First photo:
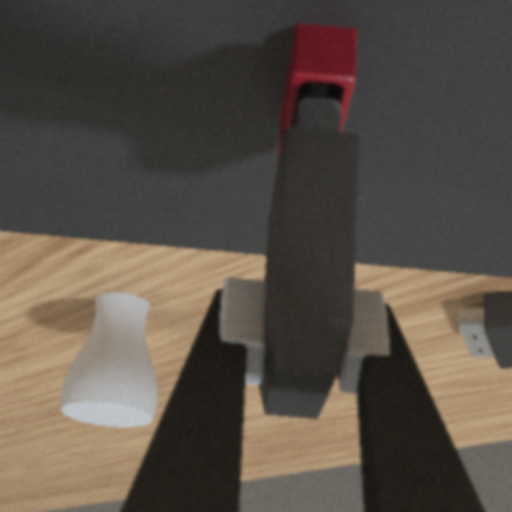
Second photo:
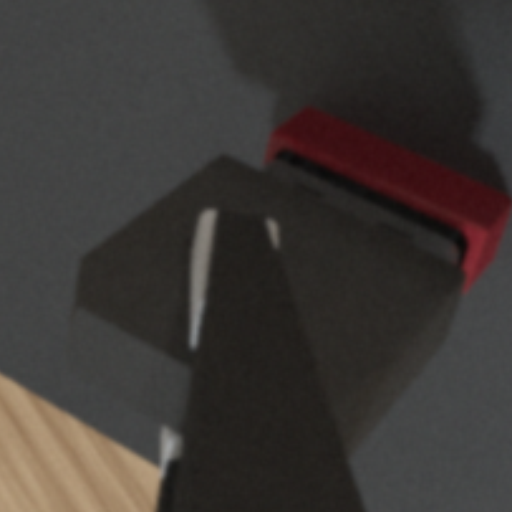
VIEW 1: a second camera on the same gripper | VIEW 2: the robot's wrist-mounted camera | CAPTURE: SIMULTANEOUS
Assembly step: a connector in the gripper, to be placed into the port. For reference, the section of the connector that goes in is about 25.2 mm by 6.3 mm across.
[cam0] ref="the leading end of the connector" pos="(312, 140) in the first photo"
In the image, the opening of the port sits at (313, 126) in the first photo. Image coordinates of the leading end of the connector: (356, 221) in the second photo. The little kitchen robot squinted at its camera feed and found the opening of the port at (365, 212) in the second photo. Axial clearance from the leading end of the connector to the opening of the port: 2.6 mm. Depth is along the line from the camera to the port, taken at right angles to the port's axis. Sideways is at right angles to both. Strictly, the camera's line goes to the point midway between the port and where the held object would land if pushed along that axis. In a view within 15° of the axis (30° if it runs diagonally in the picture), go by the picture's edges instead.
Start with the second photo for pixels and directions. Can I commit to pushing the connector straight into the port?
Yes. It's lined up and straight, so guide it straight in.
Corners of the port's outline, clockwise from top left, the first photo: (299, 79), (346, 83), (325, 167), (284, 163)
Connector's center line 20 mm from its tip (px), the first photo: (306, 257)
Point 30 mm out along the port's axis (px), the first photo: (303, 304)
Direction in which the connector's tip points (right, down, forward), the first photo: [0.07, -0.89, 0.45]
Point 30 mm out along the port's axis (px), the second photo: (240, 330)
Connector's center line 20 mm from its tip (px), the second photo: (275, 297)
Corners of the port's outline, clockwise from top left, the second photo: (276, 142), (474, 235), (457, 284), (265, 190)
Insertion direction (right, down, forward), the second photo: [0.54, -0.37, 0.75]
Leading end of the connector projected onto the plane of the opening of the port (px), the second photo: (366, 212)
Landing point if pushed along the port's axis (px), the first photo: (313, 126)
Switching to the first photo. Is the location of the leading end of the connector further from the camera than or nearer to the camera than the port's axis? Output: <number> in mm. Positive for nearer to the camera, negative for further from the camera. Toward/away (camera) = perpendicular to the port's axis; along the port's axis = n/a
0.1
